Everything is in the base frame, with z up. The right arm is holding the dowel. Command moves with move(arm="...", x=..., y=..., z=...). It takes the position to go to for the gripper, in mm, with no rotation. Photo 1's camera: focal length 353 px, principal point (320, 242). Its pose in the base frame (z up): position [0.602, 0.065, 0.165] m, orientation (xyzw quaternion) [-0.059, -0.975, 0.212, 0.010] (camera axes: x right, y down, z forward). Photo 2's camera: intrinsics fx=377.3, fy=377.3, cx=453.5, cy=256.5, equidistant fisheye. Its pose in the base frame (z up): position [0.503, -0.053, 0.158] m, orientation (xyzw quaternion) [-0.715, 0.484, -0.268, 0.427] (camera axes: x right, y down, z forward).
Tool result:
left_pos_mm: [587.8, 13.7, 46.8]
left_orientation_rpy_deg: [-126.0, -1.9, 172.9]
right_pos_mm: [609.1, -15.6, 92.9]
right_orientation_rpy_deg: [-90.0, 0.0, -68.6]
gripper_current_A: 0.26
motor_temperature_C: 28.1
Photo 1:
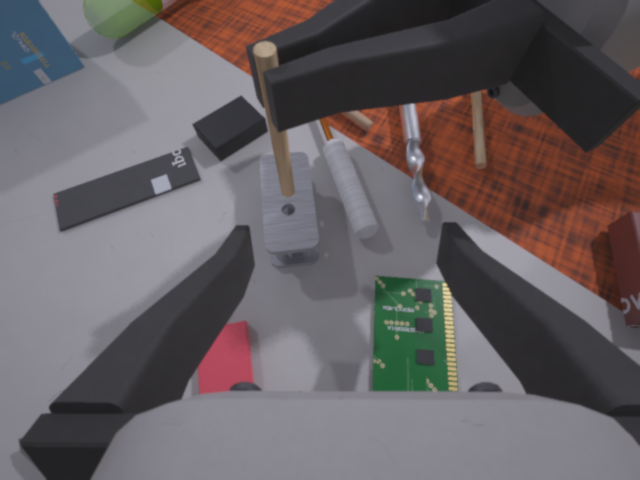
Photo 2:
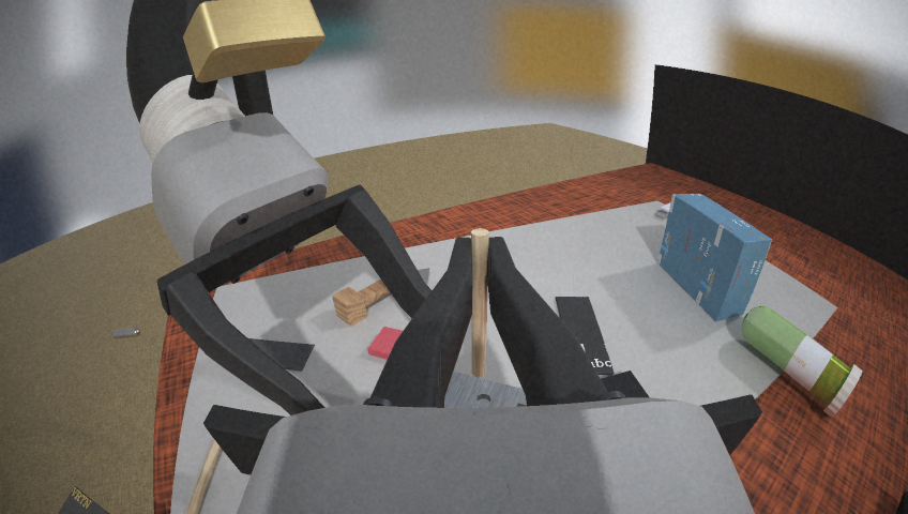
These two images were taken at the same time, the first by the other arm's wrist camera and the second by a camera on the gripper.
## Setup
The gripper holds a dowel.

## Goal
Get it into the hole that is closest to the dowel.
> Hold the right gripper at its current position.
move(arm="right", x=609.1, y=-15.6, z=92.9)
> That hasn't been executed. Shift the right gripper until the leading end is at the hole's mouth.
move(arm="right", x=610.5, y=-17.9, z=74.3)
